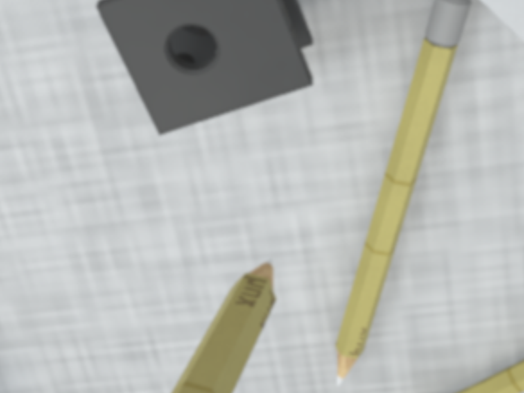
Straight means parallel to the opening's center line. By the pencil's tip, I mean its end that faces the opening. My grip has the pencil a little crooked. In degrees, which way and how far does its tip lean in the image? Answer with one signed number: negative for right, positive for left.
-12°
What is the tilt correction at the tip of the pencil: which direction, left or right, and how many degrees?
Left, 12°
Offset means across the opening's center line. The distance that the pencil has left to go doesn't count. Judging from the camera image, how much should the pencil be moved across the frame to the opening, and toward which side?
19 mm toward the left
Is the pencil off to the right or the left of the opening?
It's off to the right.
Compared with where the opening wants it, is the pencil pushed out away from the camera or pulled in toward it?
Pushed out
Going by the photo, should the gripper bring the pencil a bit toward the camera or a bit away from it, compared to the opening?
A bit toward the camera, 21 mm.
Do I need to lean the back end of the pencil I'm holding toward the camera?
No.
